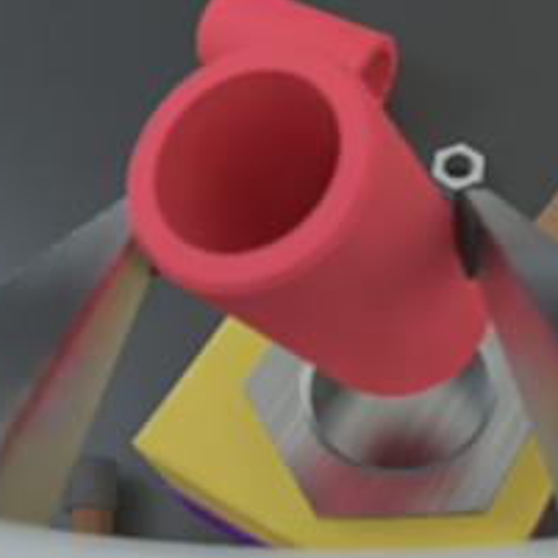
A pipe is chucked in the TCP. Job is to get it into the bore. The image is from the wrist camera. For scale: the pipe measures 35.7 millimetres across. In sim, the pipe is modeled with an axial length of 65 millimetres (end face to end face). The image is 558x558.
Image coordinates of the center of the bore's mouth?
(399, 383)
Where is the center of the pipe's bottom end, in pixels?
(397, 304)
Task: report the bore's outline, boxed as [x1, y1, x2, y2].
[308, 304, 489, 467]
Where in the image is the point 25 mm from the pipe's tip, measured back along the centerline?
(351, 261)
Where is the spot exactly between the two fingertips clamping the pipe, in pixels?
(314, 215)
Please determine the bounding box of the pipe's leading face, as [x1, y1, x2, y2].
[308, 216, 493, 397]
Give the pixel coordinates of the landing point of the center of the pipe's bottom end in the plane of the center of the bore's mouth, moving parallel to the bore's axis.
(403, 373)
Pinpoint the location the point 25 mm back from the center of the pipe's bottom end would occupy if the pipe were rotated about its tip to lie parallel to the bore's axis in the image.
(392, 237)
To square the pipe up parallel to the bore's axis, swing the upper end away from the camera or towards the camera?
Away
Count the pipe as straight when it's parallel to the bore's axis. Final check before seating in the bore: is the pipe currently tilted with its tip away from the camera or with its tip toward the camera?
It is tilted with its tip 7° away from the camera.
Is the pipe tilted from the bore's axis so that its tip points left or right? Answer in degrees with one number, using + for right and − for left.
+16
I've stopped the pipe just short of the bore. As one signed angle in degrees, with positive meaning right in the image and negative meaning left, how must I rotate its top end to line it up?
16°
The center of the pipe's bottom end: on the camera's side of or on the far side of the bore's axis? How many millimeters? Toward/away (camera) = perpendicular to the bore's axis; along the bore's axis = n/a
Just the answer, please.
2.2 mm to the far side
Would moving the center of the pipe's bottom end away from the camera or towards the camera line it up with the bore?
Towards
